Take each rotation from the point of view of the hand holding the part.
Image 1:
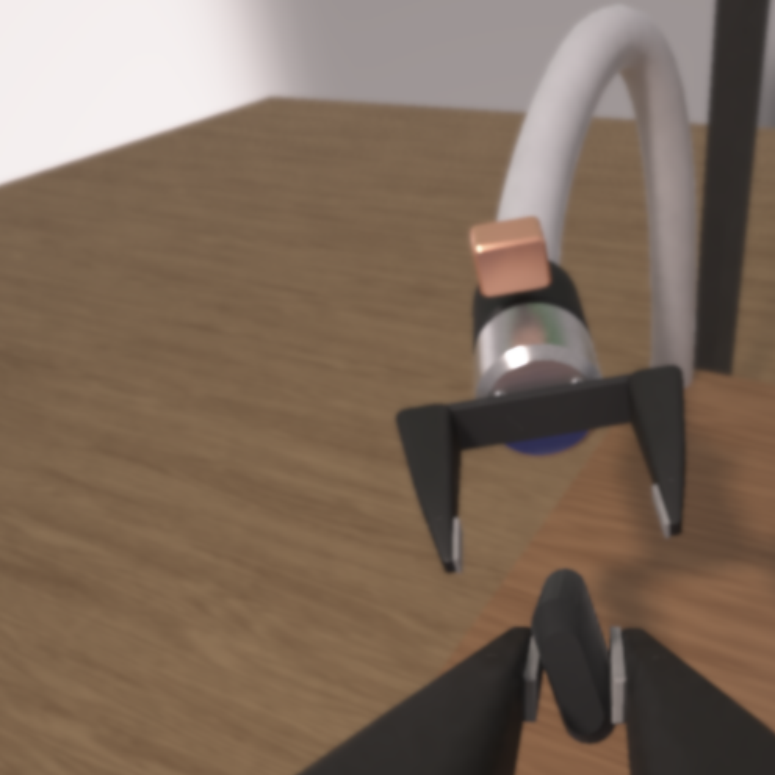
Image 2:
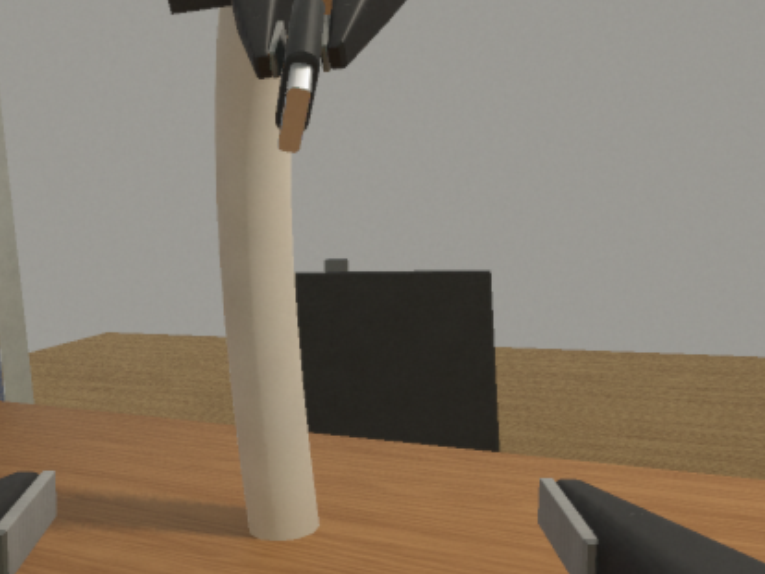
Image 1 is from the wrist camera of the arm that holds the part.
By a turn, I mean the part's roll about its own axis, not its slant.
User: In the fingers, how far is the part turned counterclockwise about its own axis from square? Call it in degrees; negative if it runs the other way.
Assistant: +19
